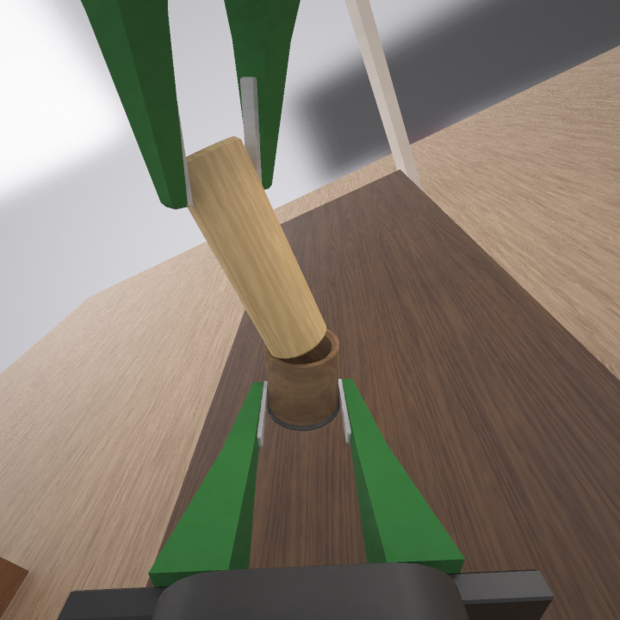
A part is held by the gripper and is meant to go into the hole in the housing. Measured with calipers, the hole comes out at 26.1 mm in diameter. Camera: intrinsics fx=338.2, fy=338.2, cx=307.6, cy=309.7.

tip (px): [299, 340]
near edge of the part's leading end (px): [299, 356]
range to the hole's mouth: 14.6 cm
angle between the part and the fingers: 24 deg
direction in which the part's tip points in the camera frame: [0.38, 0.81, 0.44]
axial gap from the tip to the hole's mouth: 5.5 mm
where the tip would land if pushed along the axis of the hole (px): [299, 351]
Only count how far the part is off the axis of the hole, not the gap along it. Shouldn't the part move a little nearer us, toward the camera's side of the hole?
No
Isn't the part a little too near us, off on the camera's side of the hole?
Yes
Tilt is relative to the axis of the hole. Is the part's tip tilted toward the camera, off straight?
Yes.
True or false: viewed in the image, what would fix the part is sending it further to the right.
True
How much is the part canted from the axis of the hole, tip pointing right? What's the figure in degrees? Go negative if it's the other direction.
+21
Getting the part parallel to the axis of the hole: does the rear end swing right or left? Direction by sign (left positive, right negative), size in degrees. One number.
-21
